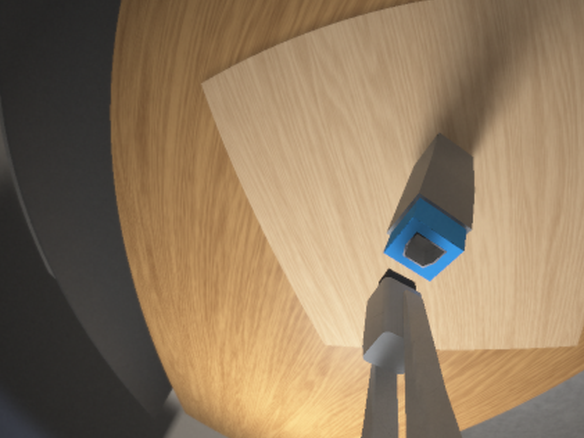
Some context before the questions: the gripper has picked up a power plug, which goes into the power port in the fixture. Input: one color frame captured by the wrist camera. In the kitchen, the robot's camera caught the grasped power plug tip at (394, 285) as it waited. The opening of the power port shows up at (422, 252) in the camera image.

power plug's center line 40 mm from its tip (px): (394, 346)

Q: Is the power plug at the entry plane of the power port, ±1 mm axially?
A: no
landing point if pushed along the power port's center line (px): (399, 270)
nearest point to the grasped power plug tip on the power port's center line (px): (418, 267)

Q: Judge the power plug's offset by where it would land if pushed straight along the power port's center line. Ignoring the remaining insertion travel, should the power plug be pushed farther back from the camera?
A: No.

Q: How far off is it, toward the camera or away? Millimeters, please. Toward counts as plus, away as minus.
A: -16.0 mm

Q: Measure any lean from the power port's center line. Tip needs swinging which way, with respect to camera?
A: Toward the camera.

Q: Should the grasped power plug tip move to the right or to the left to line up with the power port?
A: right

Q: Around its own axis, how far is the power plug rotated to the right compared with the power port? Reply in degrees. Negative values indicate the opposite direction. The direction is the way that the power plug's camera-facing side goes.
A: 0

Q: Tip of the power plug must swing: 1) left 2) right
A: 2

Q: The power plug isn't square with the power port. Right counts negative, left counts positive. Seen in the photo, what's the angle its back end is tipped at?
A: -11°
